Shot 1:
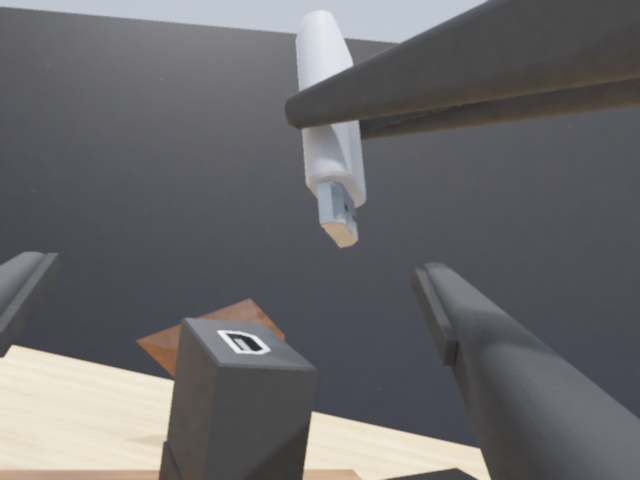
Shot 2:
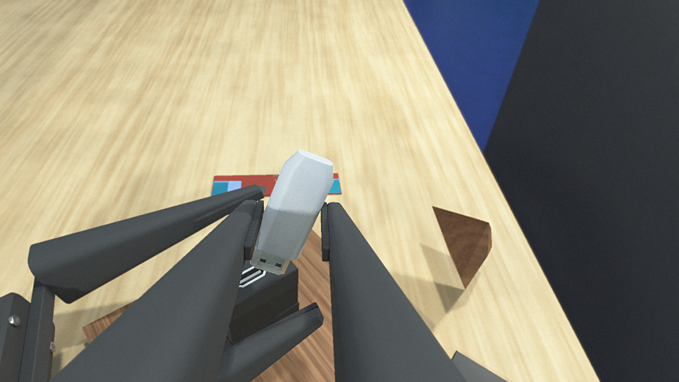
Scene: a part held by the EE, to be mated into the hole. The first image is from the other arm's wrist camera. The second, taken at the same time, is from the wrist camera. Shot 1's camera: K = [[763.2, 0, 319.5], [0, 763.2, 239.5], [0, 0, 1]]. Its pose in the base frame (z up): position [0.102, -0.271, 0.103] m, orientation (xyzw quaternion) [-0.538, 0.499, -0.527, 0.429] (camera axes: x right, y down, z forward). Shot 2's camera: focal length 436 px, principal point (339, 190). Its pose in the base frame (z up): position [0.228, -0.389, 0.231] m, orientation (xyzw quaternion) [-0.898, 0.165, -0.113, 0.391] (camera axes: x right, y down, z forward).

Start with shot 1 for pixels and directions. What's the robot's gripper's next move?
Tilt the part's rear end 11.0° right and 26.1° to the near side, pivoting on its tip. Turn it 37.7° counterclockwise, as seen from its rear end. Shift the part 16 mm left and 5 mm to the near side. Then push it straight in.
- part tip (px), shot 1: (341, 235)
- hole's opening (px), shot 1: (244, 342)
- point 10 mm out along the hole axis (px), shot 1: (251, 291)
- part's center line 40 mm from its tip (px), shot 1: (326, 64)
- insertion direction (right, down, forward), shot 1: [-0.14, 0.99, 0.08]
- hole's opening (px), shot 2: (249, 275)
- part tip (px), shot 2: (267, 268)
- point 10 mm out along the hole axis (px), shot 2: (248, 261)
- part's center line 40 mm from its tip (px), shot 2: (305, 179)
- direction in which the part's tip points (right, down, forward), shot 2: [-0.40, 0.85, 0.33]
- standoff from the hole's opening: 23 mm
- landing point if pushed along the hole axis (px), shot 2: (269, 302)
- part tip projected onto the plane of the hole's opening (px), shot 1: (324, 347)
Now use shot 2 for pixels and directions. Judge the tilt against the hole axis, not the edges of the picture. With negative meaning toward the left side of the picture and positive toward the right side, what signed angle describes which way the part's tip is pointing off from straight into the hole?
-23.4°
